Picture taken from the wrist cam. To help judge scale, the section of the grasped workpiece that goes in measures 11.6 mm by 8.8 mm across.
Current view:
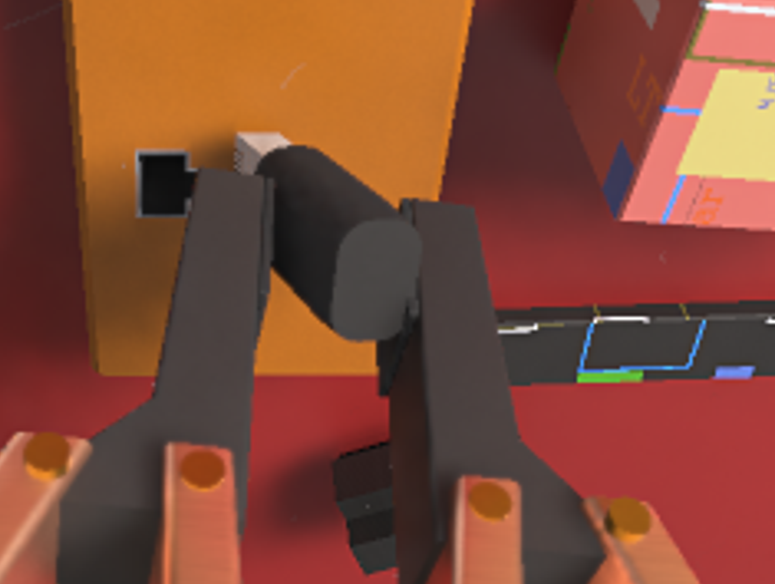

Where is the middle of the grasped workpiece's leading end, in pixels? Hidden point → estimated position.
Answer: (253, 170)
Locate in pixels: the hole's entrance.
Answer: (163, 185)
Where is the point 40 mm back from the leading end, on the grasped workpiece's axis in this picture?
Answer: (360, 267)
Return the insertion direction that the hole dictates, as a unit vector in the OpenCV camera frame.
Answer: [-0.08, -0.66, 0.74]
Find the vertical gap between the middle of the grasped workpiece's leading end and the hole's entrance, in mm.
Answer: 4.5 mm
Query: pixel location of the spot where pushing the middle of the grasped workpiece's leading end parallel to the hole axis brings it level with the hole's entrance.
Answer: (252, 152)
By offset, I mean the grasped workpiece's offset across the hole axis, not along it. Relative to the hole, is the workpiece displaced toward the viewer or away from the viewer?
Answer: Toward the viewer
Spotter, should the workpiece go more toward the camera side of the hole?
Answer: No
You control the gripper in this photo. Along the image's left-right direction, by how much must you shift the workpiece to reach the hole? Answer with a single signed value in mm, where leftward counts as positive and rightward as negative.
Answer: +13.8 mm
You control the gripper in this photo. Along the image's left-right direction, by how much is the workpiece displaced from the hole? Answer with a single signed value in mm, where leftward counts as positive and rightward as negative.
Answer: -13.8 mm
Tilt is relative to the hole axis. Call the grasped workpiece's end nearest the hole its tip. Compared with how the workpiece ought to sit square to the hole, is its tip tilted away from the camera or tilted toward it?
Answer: Away from the camera
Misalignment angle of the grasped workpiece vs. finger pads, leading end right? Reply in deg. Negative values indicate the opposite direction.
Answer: -18
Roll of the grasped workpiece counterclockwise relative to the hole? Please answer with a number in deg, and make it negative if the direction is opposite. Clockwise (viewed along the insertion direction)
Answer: -6
